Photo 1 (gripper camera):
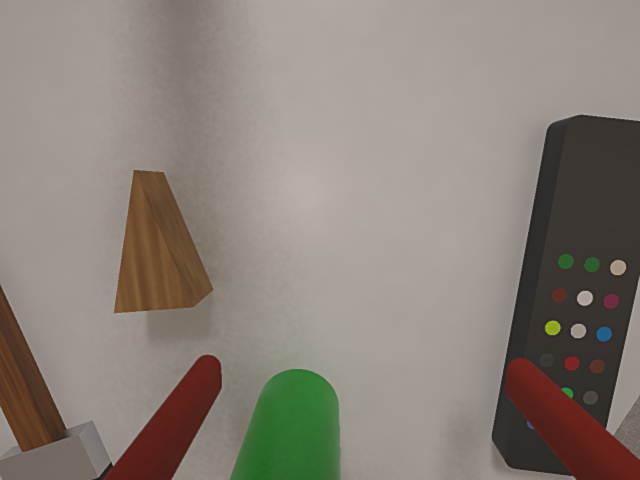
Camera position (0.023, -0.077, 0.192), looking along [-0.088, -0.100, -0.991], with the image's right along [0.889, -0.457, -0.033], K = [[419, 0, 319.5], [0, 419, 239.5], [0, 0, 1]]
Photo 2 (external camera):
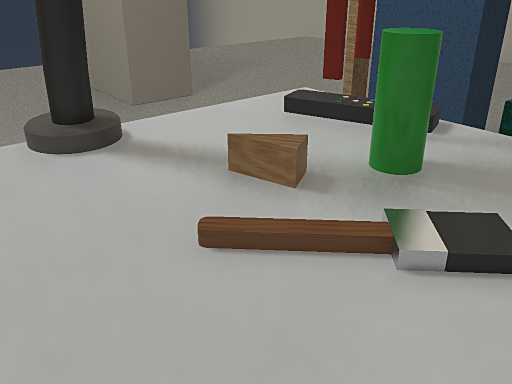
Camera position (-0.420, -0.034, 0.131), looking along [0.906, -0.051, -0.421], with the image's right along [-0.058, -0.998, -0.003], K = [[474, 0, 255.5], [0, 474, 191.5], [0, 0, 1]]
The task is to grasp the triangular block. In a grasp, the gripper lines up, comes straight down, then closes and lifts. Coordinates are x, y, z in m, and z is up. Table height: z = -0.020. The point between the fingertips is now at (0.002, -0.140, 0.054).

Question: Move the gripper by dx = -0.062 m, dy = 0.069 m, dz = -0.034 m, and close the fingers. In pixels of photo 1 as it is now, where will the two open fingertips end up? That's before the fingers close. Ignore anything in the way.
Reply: (38, 262) and (267, 263)

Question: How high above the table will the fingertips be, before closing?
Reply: 0.040 m

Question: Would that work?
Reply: No

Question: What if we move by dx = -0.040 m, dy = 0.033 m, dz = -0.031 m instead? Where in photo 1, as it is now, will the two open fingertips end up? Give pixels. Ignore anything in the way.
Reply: (121, 316) and (353, 318)
